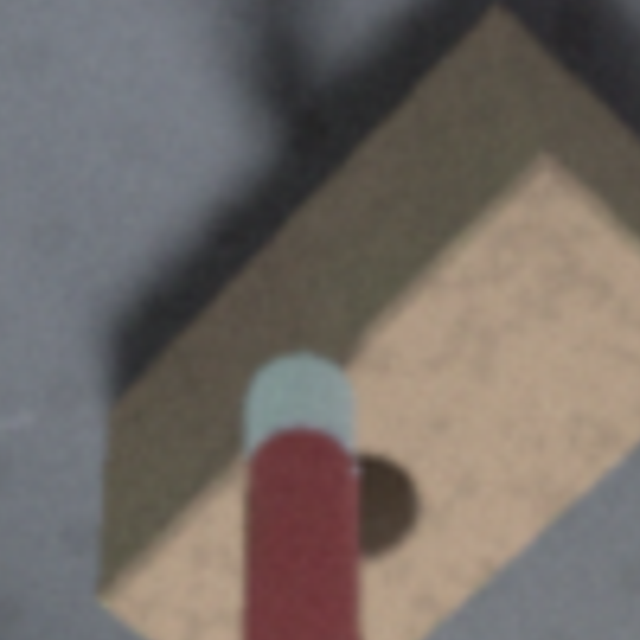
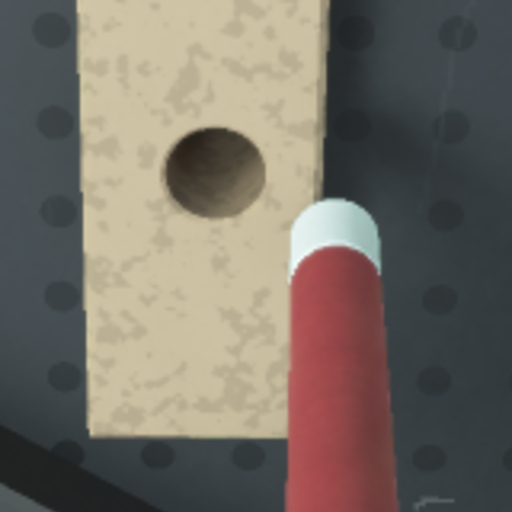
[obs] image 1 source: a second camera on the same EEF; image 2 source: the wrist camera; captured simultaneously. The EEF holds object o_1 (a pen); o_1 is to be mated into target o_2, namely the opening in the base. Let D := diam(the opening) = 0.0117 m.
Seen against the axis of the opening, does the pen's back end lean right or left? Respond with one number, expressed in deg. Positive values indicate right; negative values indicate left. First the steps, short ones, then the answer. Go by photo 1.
Leading end at (300, 398)
30 mm back along its center line: (301, 574)
If it were straight, that would be at (314, 552)
The difference has a component of 15.2 px left
At about 11.8 px/mm, that's 15.2 / 11.8 = 1.3 mm
Its back end leans asin(1.3 / 30) = 2° that way, so its leading end points right
Answer: -2

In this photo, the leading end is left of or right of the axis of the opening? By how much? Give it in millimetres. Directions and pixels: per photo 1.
4.6 mm left

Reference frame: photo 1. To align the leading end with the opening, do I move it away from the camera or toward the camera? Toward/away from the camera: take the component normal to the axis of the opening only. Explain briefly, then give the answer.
Photo 1: leading end at (300, 398), opening at (360, 508)
Photo 2: leading end at (334, 236), opening at (215, 176)
Let g be the gap along the axis, d the offset away from photo 1's camera, and s the offset to the right in photo 1
s ≈ -4.6 mm
In photo 1 it looks -10.9 mm out along the axis: 0.47 g + 0.88 d + 0.02 s = -10.9
In photo 2 it looks 6.5 mm out along the axis: 0.44 g - 0.57 d + 0.69 s = 6.5
Solving: g = 3.6 mm, d = -14.2 mm
Answer: Away

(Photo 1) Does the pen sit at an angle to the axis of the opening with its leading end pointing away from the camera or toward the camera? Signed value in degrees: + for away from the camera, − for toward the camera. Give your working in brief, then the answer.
If it were straight, the pen would be seen about 25° from end-on
It's seen about 29° from end-on
Its back end leans 29 - 25 = 4° away from the camera, so its leading end points toward the camera
Answer: -4
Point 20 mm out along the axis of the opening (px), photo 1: (373, 610)
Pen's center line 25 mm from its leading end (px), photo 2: (337, 330)
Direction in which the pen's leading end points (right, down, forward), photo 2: [0.03, -0.47, 0.88]
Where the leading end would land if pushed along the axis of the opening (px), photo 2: (333, 222)
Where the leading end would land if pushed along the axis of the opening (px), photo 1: (299, 382)
